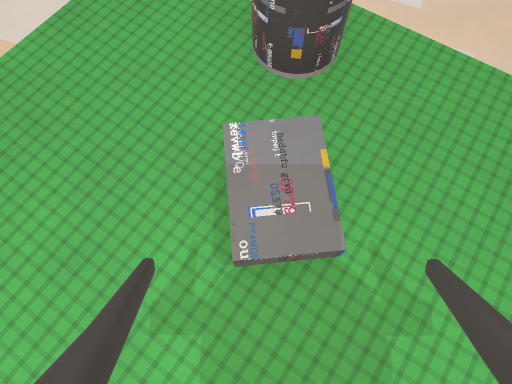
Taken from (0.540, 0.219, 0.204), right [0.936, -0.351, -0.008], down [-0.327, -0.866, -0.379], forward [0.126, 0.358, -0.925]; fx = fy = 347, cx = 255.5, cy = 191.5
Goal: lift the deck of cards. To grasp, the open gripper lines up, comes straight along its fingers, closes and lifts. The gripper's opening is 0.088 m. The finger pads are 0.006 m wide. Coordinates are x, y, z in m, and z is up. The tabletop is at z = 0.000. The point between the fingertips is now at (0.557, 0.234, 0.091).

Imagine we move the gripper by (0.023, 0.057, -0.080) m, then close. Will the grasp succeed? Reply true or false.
true

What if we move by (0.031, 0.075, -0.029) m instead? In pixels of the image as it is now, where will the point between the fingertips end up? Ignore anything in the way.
(284, 109)

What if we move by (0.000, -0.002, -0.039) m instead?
(284, 287)

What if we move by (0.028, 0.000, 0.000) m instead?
(366, 236)

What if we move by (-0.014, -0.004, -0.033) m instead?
(255, 301)
